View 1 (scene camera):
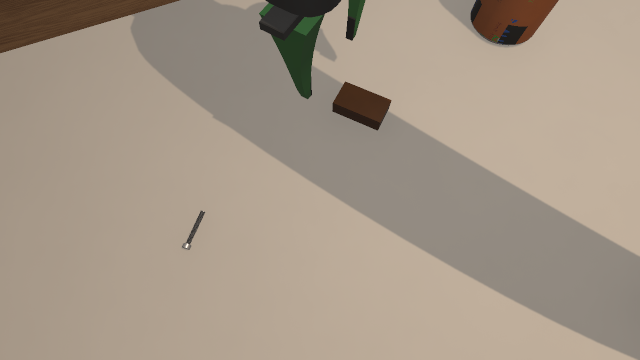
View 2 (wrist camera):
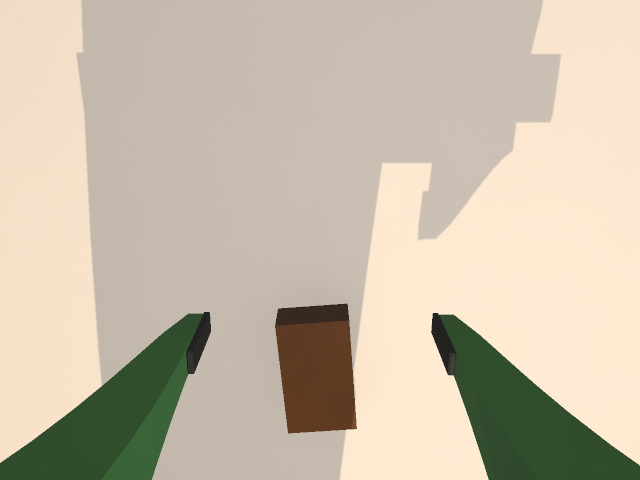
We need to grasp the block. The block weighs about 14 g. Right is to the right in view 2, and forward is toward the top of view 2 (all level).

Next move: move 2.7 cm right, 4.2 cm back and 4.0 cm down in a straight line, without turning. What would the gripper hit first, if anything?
The block
